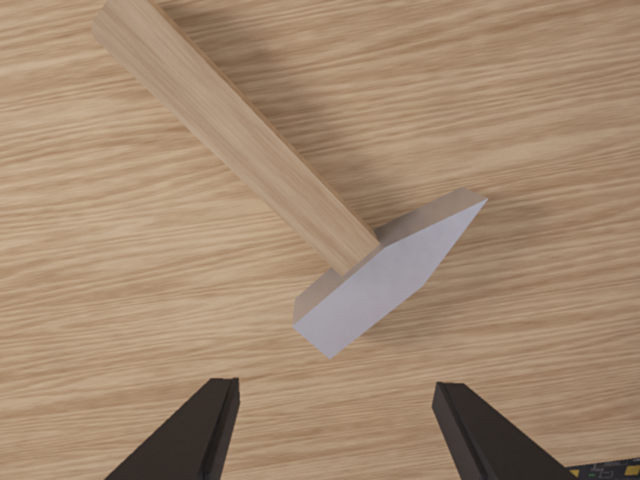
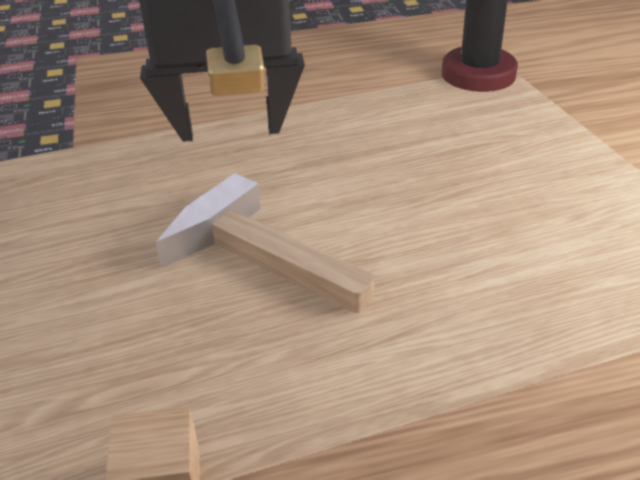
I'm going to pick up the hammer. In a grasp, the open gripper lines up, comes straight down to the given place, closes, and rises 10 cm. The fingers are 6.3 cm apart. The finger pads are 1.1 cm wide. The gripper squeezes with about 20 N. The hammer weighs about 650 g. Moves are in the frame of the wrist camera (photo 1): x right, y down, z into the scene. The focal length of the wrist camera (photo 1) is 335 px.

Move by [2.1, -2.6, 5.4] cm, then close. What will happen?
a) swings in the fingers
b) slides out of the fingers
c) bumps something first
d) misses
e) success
d
